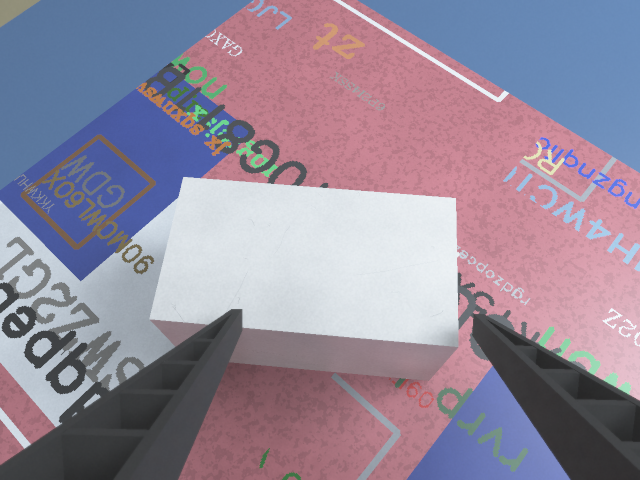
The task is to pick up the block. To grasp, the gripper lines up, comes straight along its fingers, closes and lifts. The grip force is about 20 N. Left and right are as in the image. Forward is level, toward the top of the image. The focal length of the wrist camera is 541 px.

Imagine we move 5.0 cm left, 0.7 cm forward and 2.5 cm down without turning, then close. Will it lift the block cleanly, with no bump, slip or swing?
No.

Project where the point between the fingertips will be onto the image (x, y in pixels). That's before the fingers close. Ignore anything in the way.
[204, 325]

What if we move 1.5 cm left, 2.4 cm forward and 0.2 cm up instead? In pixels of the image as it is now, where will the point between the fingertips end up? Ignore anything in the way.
[306, 244]

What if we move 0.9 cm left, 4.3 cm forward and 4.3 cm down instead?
[324, 250]

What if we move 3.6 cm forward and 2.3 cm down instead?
[350, 243]

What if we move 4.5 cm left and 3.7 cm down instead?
[224, 353]

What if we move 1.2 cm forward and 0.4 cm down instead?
[355, 288]

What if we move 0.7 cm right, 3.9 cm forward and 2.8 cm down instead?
[367, 242]
